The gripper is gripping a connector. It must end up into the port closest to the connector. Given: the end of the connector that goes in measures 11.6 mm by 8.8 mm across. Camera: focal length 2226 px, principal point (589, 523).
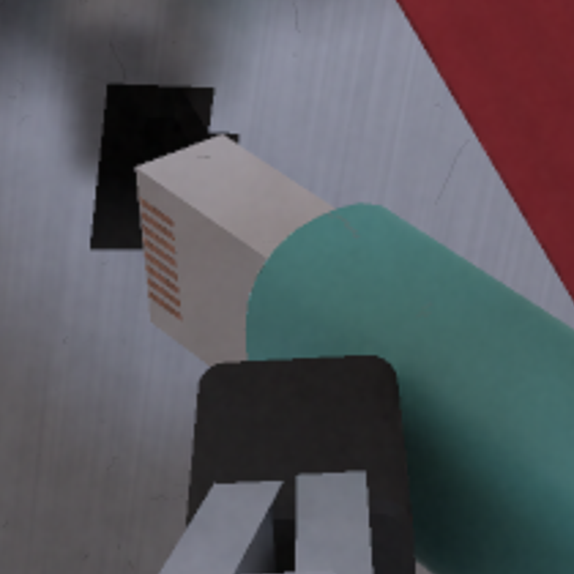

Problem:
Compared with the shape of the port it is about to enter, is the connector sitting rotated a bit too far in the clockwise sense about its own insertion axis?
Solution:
No

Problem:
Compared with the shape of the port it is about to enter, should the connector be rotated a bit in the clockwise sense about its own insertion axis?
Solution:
Yes

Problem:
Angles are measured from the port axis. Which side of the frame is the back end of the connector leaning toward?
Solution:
Right

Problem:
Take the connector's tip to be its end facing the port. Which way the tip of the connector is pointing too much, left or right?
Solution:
It points too much to the left.

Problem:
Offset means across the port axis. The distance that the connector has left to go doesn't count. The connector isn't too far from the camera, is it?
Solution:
No, it isn't.

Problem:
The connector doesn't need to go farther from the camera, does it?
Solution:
Yes, it does.

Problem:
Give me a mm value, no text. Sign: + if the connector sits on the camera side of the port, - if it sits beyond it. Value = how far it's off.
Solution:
0.8

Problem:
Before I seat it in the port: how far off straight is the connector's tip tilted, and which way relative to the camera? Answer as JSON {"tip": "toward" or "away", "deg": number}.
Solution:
{"tip": "toward", "deg": 10}

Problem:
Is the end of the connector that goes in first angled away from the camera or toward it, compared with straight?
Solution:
toward
